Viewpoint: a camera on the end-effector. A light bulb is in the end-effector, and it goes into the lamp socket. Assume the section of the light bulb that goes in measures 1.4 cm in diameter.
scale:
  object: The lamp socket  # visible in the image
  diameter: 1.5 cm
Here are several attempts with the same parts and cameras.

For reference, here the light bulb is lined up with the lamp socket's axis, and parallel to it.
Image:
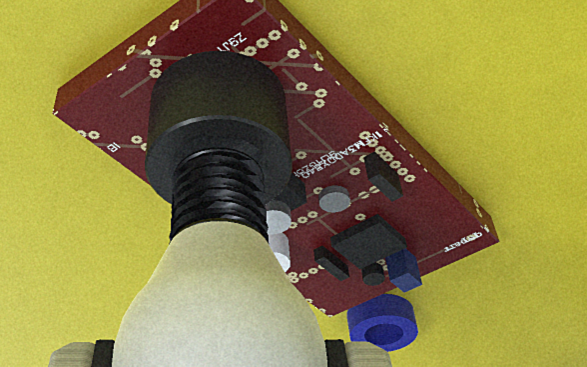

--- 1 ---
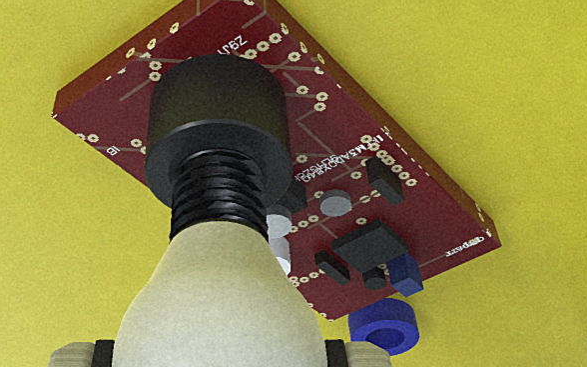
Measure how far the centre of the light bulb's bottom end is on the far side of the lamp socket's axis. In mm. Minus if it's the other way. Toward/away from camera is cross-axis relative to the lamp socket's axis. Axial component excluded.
0

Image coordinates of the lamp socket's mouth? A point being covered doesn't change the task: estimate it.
(218, 174)

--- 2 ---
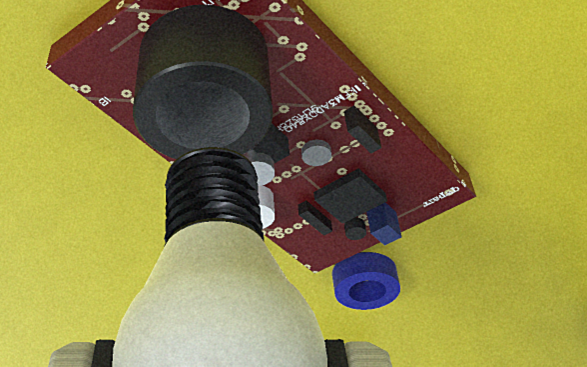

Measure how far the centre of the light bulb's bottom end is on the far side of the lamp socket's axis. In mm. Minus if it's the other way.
+2

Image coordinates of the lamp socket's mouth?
(202, 117)

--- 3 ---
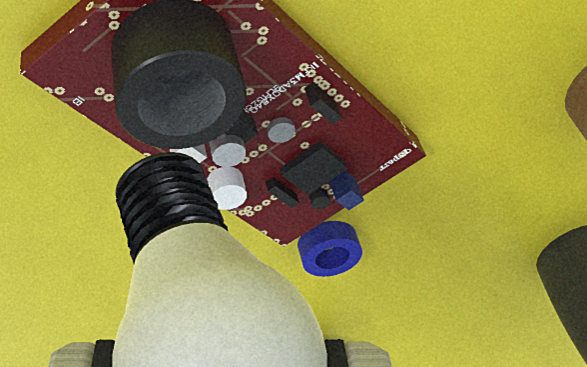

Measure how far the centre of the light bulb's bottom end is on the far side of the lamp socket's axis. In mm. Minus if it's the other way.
-2

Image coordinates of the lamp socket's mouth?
(181, 103)

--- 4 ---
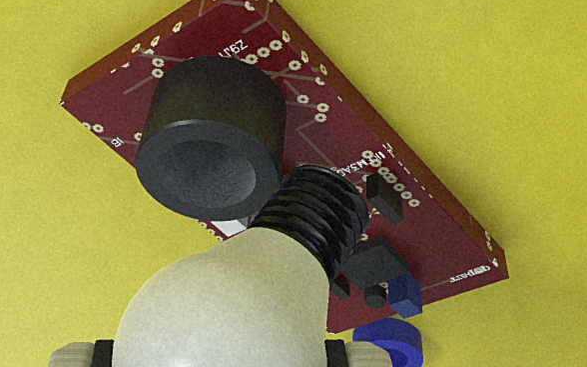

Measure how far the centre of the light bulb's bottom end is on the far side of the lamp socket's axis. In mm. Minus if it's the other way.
-1

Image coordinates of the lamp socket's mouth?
(206, 175)

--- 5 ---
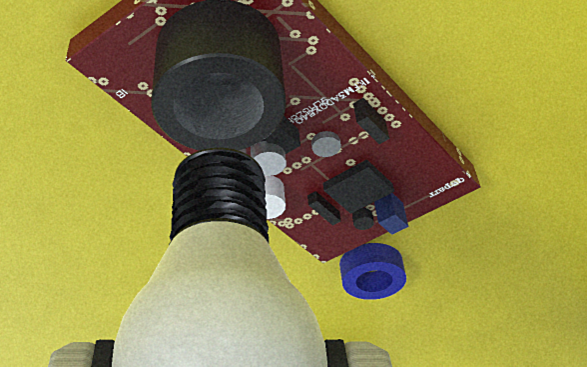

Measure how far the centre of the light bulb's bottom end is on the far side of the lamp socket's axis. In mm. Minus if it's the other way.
0

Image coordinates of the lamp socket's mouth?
(218, 107)

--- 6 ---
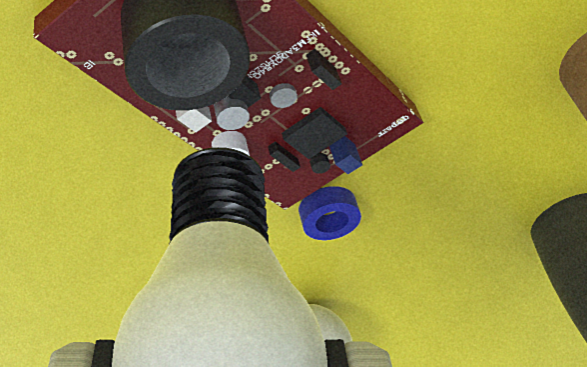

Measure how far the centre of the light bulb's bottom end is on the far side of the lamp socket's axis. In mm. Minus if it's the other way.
-1

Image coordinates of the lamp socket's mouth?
(188, 66)

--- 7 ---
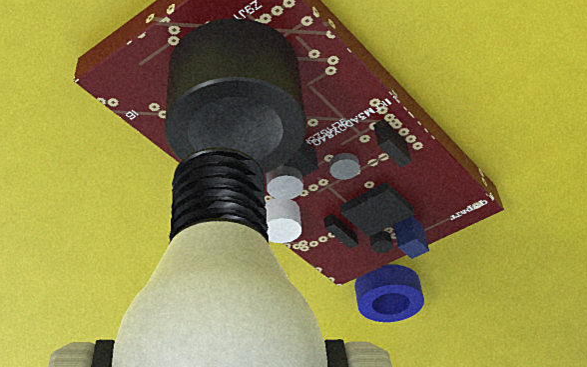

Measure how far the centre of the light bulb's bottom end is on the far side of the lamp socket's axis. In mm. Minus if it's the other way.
+1

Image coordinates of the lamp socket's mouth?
(235, 132)
